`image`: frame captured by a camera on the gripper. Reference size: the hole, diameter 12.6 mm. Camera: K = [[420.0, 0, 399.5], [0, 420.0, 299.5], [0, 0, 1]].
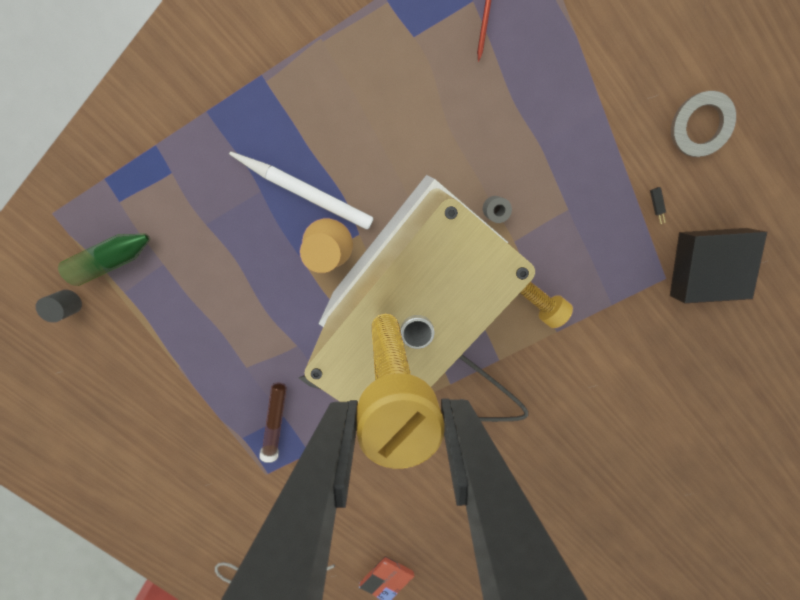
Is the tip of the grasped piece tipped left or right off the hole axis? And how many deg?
Left, 5°
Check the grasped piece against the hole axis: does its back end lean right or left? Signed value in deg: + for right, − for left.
5
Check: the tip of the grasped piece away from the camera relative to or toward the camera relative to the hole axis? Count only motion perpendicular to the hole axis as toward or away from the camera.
Toward
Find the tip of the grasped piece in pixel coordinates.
(385, 326)
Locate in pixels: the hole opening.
(417, 333)
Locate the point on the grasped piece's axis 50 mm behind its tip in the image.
(394, 385)
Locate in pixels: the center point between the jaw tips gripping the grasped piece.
(399, 407)
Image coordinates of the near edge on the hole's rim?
(417, 320)
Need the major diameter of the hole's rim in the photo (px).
28 px
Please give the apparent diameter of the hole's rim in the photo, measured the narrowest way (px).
26 px
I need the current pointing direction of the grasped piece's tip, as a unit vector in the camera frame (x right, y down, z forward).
[-0.09, -0.31, 0.95]
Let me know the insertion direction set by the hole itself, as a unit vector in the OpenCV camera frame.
[-0.01, -0.32, 0.95]
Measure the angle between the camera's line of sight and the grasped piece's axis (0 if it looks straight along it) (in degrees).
22°
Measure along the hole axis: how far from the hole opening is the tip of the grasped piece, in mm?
6.1 mm
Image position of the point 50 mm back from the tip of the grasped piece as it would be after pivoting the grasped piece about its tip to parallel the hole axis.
(381, 386)
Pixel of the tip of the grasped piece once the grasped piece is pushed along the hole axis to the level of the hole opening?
(385, 320)
